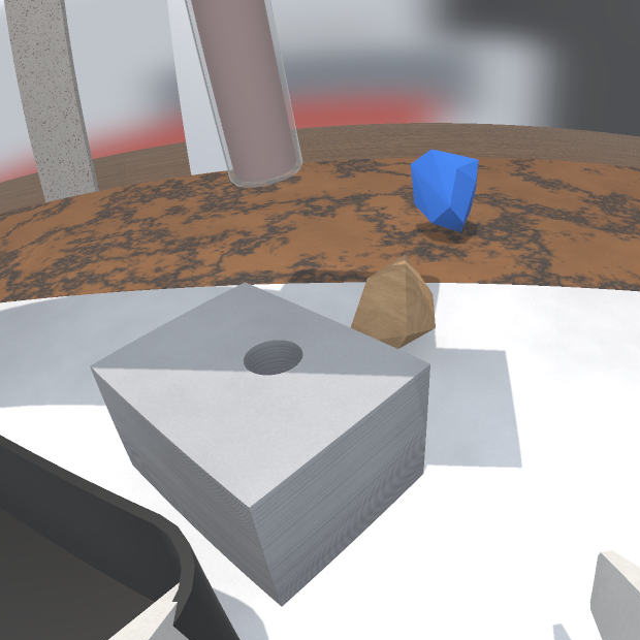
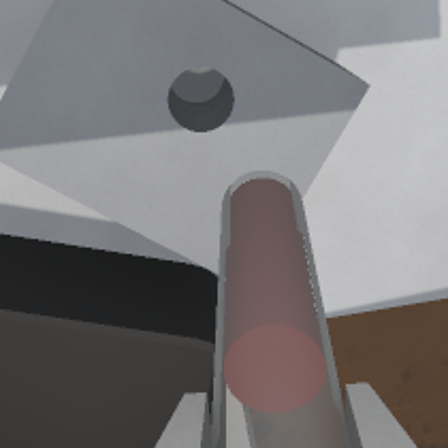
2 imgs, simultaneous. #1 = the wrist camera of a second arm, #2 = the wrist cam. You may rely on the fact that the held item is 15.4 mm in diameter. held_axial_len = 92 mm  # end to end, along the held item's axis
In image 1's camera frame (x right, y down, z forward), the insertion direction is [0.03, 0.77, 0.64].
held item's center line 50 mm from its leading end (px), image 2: (274, 364)
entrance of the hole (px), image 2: (201, 99)
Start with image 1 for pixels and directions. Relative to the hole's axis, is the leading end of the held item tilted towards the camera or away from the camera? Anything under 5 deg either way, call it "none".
none
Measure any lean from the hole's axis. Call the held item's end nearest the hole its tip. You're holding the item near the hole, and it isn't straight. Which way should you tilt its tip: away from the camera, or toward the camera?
toward
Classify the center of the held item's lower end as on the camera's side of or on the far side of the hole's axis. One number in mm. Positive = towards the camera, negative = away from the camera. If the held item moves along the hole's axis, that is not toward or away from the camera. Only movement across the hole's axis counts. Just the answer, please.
13.4
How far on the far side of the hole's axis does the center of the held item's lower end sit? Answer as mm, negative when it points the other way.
-13.4
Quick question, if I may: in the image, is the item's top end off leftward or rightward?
It is off 6° leftward.
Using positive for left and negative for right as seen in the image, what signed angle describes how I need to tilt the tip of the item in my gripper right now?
6°
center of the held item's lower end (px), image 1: (267, 174)
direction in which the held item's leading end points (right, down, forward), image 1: [0.13, 0.70, 0.70]
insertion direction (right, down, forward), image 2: [-0.06, -0.19, 0.98]
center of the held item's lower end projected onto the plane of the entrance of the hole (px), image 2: (238, 139)
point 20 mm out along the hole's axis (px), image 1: (263, 294)
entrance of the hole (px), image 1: (273, 356)
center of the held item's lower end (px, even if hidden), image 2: (262, 206)
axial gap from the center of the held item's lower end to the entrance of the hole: 55.2 mm
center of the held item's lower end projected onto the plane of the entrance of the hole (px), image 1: (294, 382)
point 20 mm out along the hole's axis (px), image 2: (204, 115)
